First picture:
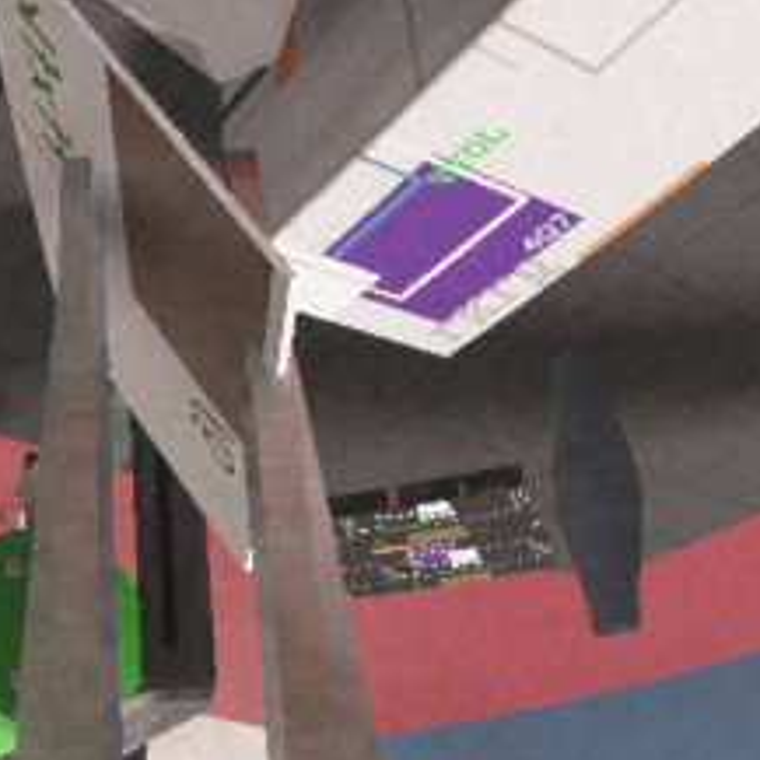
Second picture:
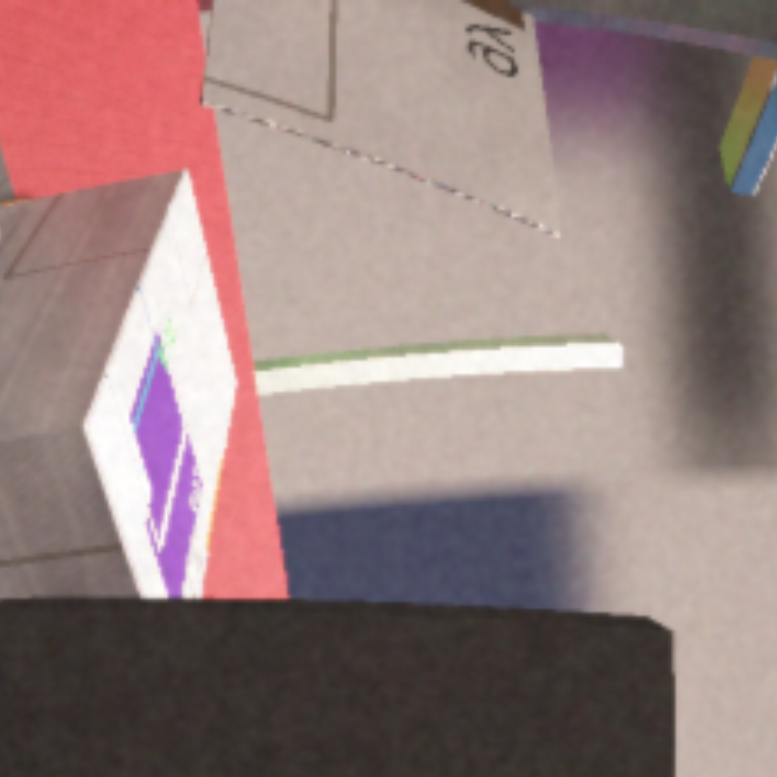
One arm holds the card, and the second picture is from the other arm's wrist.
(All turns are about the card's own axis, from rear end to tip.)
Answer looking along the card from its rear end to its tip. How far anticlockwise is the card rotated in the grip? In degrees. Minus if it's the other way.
30
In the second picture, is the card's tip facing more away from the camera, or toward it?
toward
